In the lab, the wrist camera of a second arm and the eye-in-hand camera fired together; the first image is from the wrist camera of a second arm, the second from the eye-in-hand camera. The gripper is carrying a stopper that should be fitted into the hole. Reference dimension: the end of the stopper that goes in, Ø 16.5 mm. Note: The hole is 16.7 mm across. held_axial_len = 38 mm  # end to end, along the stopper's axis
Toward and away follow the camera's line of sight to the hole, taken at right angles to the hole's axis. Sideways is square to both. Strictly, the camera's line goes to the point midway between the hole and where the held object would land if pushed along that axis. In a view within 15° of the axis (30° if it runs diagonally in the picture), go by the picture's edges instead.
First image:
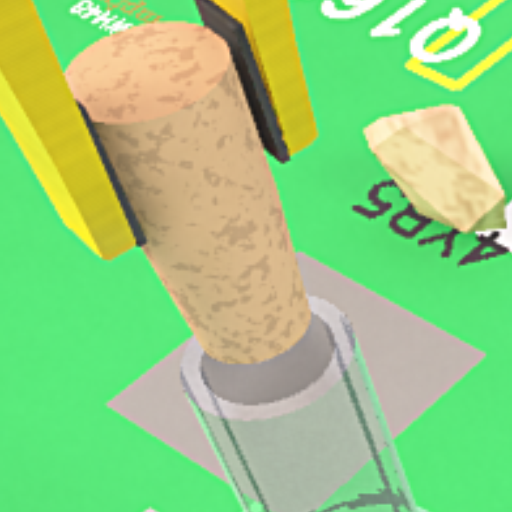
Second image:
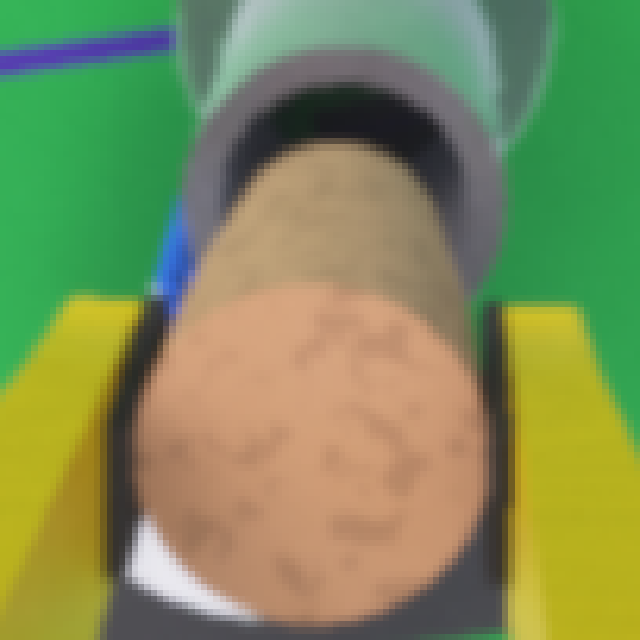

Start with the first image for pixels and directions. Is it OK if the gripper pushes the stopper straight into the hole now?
No. Shift the stopper 1.0 mm further from the camera. Then slide it straight in.
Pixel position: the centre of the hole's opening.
[268, 354]
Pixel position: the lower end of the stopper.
[254, 324]
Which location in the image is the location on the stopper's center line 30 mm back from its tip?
[171, 131]
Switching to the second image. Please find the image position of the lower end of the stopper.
[336, 246]
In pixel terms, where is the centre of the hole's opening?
[344, 204]
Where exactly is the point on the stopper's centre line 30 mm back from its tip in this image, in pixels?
[318, 401]
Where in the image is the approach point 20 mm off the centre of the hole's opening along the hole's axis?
[333, 299]
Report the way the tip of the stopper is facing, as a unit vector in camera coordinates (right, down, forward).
[-0.01, -0.18, 0.98]
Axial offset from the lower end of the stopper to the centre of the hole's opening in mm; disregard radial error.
6.5 mm
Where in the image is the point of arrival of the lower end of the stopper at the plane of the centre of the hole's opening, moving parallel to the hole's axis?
[339, 217]
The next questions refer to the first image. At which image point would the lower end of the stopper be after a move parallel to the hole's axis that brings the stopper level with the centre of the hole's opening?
[269, 359]
